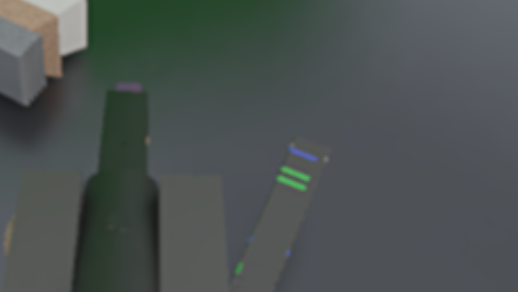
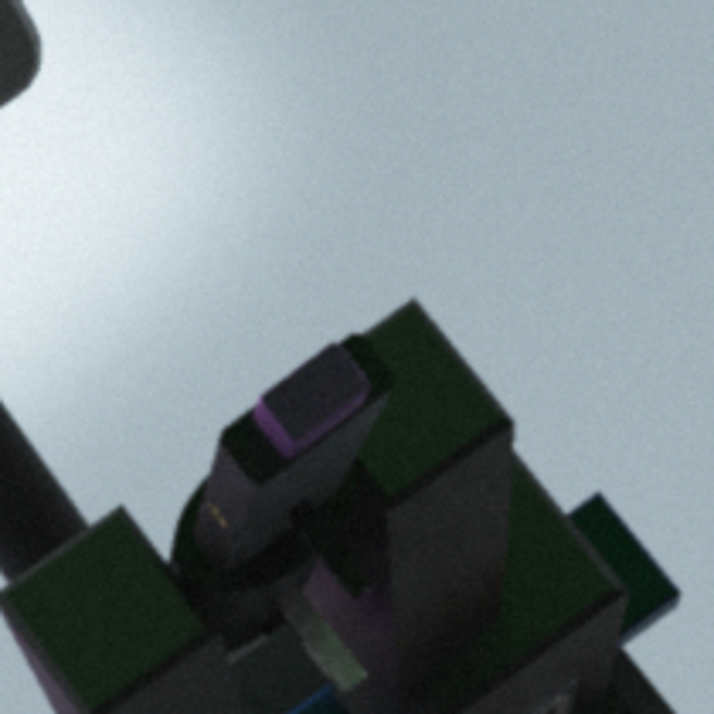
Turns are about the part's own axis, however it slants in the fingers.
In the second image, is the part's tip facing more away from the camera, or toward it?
toward
